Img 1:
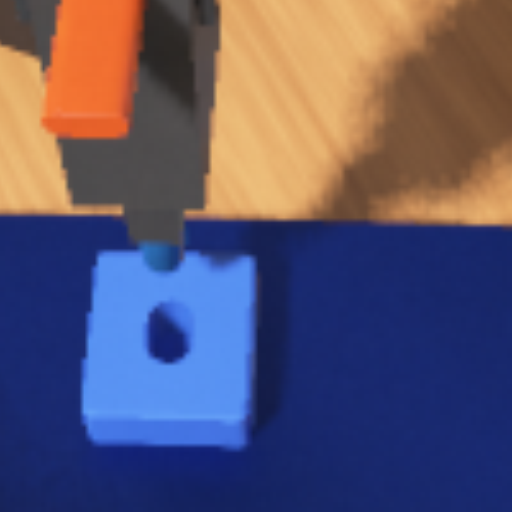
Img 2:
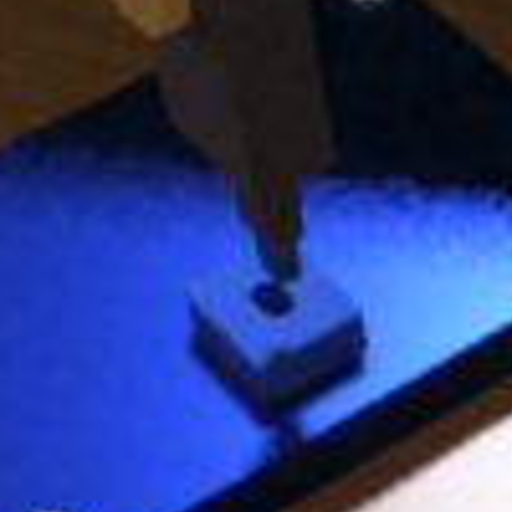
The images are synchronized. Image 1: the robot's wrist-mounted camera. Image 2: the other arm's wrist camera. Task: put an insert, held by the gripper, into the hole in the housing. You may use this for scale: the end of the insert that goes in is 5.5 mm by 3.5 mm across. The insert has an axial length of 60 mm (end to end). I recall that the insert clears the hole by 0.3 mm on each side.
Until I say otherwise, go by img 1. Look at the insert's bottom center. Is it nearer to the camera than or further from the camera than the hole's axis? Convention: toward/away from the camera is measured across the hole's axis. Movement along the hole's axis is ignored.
Further
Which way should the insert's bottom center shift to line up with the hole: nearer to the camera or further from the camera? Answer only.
Nearer
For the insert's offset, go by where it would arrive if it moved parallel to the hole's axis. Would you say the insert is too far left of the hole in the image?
No
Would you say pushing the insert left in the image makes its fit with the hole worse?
No
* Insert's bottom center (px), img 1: [165, 247]
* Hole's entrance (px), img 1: [170, 331]
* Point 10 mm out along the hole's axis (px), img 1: [160, 272]
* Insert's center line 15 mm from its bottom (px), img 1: [151, 143]
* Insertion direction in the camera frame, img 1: [-0.04, 0.49, 0.87]
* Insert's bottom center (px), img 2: [281, 268]
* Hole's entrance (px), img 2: [272, 299]
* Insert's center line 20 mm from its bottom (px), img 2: [249, 128]
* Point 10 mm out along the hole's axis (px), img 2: [257, 234]
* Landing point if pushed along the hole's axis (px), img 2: [292, 317]
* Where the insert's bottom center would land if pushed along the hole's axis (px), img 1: [172, 292]
